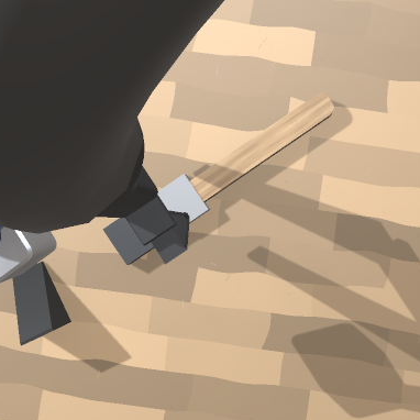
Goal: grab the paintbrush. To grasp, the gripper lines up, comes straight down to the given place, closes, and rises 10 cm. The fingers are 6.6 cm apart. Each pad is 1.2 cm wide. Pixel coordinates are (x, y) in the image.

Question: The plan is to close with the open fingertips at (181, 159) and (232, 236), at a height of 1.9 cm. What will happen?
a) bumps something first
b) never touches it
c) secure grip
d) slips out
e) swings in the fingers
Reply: b
